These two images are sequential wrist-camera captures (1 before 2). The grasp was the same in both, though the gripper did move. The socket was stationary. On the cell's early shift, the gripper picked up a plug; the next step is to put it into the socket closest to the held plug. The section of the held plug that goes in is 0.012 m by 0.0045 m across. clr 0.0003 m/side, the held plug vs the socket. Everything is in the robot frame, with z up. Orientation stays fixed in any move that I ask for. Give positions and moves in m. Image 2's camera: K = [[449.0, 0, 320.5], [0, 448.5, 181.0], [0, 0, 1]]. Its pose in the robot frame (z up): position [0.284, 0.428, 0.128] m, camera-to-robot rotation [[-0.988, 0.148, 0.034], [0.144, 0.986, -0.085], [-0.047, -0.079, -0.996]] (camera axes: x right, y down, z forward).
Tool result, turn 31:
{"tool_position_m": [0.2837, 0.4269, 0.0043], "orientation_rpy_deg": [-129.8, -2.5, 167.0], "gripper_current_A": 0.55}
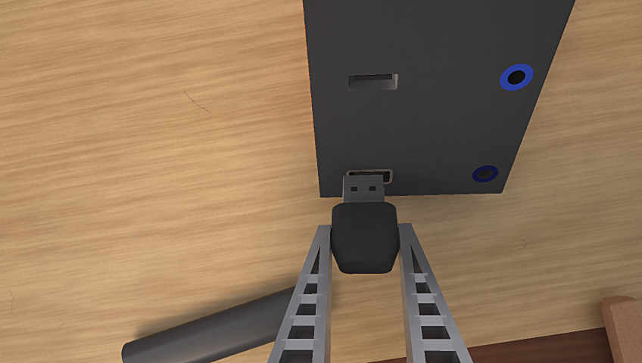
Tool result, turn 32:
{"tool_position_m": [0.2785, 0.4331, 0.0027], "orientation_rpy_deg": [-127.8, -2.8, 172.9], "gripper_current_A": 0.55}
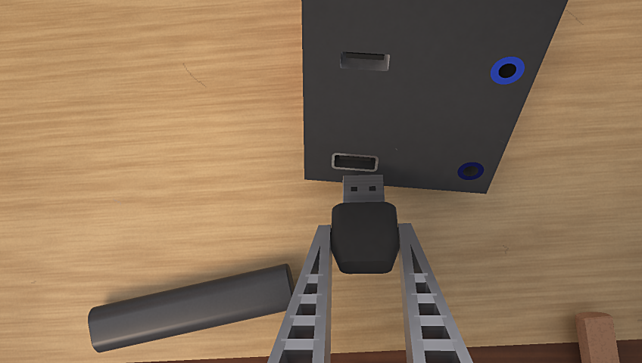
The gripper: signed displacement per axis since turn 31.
[-0.0052, 0.0062, -0.0016]
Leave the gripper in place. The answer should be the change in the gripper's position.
[0.0000, 0.0000, 0.0000]
